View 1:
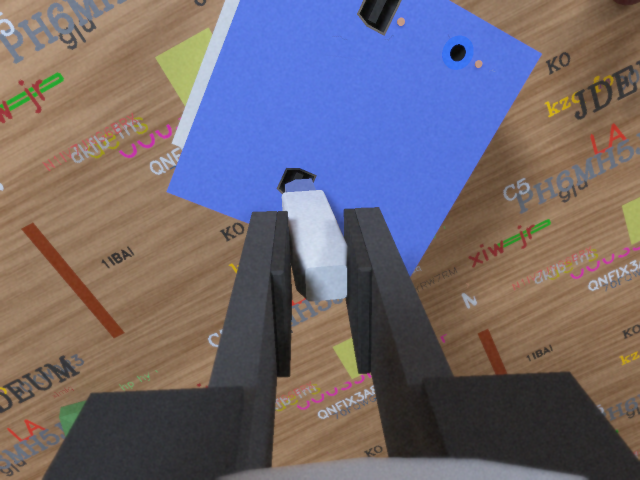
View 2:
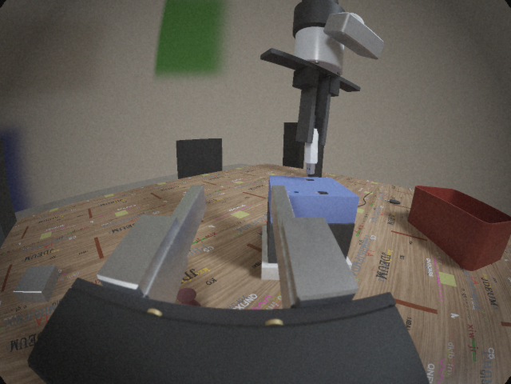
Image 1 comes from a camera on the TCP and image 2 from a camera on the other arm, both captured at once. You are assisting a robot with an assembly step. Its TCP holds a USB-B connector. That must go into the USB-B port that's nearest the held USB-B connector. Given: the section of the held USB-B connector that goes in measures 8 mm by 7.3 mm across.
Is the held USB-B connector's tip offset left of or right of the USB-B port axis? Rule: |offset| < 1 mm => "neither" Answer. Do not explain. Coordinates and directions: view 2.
neither

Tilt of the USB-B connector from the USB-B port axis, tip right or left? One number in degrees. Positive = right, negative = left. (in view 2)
1

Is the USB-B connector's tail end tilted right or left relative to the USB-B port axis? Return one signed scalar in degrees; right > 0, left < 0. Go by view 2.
-1

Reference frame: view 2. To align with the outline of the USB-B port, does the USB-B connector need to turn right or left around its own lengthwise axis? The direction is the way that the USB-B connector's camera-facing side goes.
Left
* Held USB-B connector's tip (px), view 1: (298, 193)
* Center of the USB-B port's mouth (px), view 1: (295, 184)
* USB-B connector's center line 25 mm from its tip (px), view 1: (309, 229)
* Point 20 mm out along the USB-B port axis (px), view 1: (301, 209)
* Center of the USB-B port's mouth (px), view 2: (310, 179)
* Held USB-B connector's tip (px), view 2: (310, 173)
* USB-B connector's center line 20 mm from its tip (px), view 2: (311, 155)
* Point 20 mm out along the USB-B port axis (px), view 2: (311, 162)
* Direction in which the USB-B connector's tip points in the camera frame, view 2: [0.01, 0.96, 0.28]
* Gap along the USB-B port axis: 7 mm
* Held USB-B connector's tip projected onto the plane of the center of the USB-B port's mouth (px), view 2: (310, 179)
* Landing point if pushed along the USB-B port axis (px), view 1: (296, 184)

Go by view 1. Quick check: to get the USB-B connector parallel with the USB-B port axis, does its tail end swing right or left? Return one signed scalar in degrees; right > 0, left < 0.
-1
